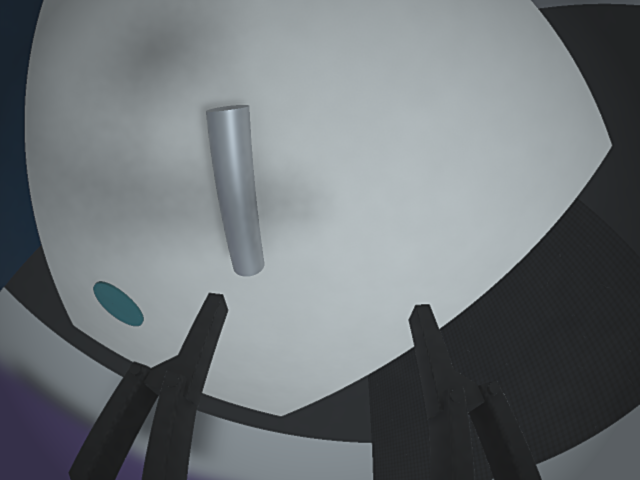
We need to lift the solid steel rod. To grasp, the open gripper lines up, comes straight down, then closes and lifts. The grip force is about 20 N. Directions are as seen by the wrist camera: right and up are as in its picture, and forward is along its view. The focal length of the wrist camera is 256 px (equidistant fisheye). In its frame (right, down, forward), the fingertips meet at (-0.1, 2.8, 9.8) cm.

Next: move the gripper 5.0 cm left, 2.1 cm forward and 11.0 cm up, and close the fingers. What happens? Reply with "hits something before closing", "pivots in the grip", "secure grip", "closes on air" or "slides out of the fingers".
closes on air

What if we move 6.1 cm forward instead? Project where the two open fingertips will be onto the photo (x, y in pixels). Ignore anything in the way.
(259, 280) and (378, 286)
